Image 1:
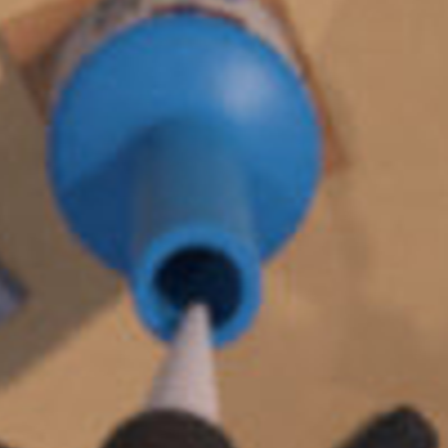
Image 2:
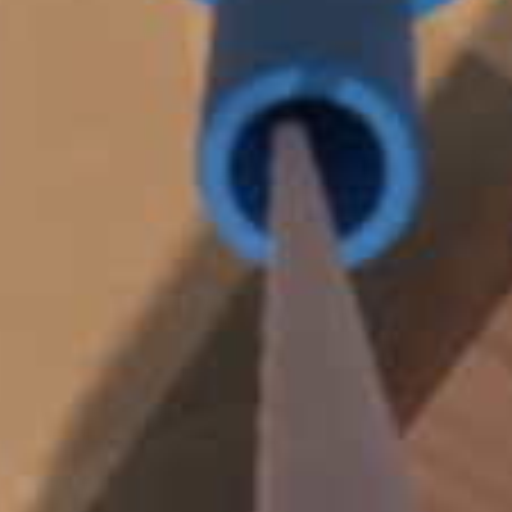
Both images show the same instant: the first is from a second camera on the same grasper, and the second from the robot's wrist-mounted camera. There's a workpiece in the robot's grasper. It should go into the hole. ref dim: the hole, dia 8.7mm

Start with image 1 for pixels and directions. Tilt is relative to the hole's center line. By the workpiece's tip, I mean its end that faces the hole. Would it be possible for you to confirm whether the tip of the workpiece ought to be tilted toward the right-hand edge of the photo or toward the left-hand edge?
It ought to be tilted toward the left-hand edge.
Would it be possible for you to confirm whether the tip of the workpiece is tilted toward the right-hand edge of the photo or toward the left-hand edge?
It is tilted toward the right-hand edge.
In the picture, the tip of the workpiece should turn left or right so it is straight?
left
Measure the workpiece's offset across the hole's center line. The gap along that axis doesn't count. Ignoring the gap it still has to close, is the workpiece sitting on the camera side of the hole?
No
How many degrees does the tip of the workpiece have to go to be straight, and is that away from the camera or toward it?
2.0°, toward the camera
